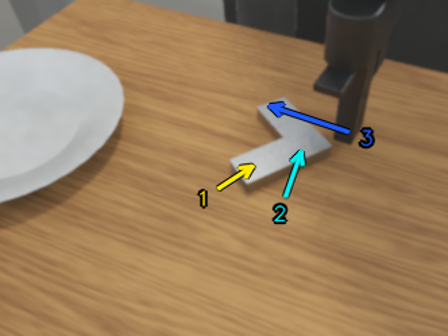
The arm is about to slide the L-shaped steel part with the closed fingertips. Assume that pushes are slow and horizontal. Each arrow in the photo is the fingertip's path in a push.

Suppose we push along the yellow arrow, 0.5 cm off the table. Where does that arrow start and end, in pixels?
From (219, 188) to (252, 166)

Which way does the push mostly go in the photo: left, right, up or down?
right

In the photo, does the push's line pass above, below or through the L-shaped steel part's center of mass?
Through it

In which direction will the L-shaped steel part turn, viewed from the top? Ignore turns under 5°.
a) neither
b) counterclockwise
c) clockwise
a
